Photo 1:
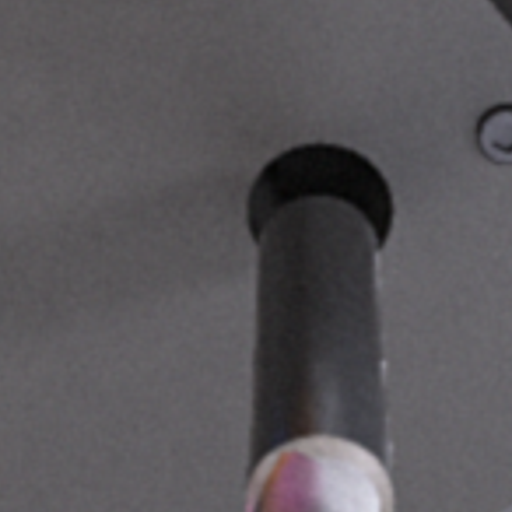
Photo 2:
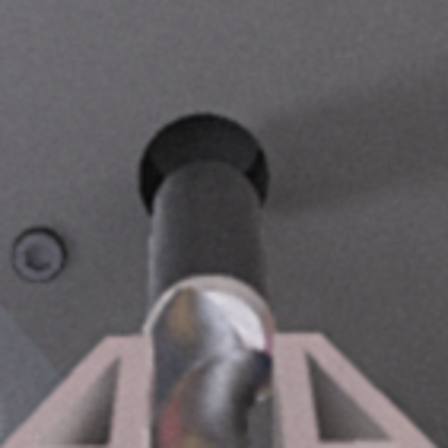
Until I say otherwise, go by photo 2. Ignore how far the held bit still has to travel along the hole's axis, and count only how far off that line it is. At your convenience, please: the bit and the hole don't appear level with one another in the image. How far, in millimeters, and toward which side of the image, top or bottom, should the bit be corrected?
Toward the top, 1.0 mm

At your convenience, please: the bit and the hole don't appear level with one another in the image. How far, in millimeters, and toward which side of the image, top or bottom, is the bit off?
Toward the bottom, 1.0 mm
